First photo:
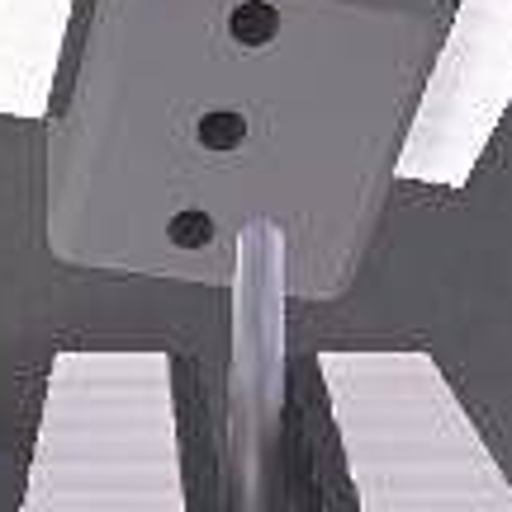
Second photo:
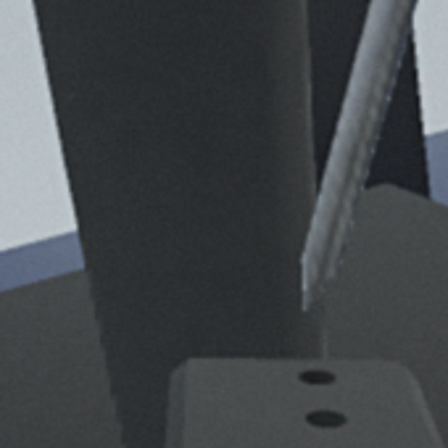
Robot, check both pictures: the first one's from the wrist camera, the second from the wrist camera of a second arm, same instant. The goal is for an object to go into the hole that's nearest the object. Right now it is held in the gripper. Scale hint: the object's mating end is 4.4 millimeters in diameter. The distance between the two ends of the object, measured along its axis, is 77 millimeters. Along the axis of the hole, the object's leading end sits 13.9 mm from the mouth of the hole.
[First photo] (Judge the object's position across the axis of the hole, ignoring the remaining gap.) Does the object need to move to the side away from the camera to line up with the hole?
No
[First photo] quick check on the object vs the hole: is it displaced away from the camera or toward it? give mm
away from the camera, 1.8 mm
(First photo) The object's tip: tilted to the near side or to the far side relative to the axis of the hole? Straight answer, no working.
far side
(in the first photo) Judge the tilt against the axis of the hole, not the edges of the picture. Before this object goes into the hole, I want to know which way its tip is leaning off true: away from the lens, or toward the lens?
Away from the lens
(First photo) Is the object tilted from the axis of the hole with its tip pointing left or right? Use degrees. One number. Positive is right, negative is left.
4
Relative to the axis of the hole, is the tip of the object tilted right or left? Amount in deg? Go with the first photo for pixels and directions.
4° right
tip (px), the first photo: x=260, y=219
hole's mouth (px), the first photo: x=221, y=130
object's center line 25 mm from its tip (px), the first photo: x=258, y=319
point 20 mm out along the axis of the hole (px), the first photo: x=238, y=246
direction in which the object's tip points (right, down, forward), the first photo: [0.10, -0.41, 0.91]
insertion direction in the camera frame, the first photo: [-0.02, -0.64, 0.77]
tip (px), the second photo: x=307, y=310
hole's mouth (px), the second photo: x=326, y=419
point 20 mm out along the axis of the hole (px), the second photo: x=336, y=262
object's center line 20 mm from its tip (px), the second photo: x=351, y=155
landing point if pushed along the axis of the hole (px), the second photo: x=301, y=416
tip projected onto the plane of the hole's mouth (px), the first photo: x=248, y=140
